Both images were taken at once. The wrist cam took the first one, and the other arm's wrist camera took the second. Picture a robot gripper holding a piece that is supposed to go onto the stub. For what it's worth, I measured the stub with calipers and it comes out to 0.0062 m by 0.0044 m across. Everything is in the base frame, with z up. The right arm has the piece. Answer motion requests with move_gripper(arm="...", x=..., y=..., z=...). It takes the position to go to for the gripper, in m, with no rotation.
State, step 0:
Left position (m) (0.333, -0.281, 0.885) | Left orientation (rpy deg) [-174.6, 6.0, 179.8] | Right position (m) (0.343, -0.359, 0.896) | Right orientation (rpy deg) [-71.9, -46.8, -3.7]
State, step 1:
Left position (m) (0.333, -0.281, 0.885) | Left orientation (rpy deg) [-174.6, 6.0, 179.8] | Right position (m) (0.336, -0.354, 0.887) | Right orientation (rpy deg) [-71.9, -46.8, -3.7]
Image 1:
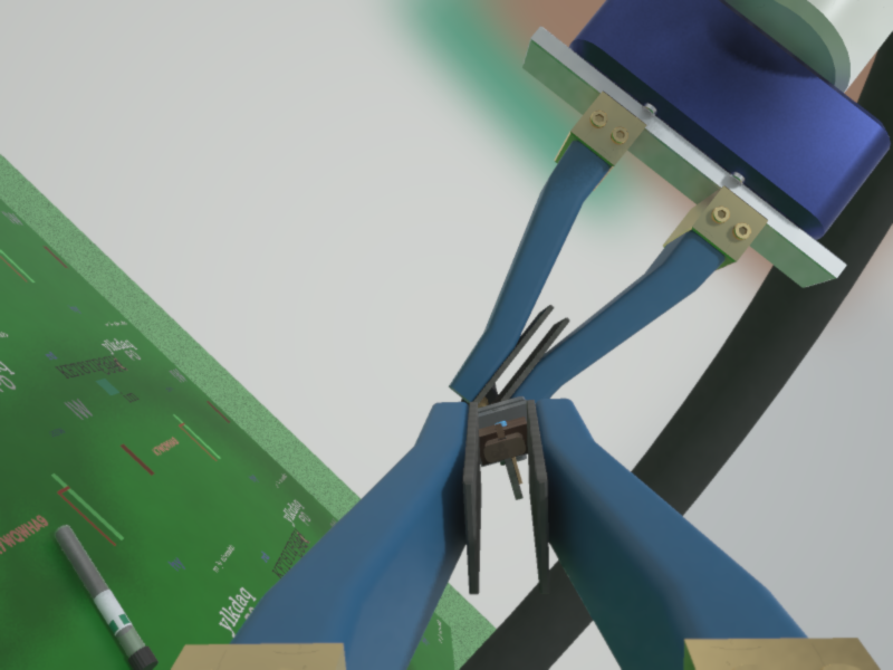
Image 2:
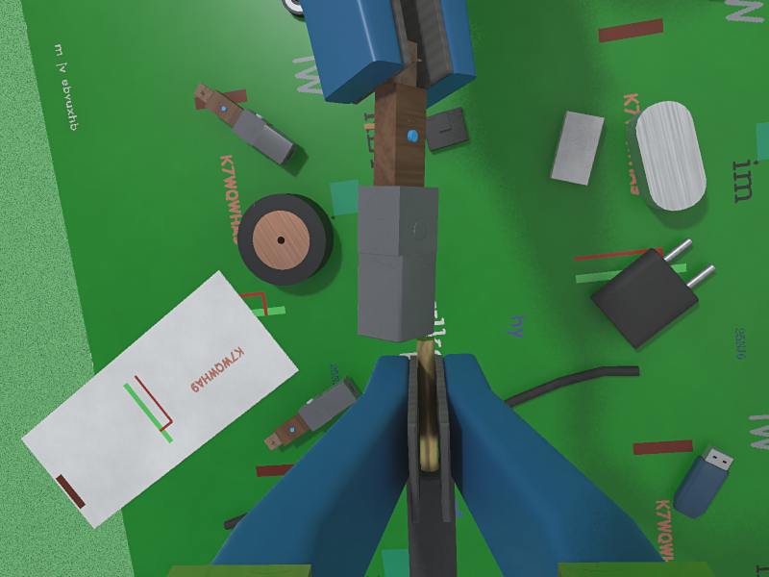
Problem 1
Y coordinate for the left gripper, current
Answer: -0.281 m
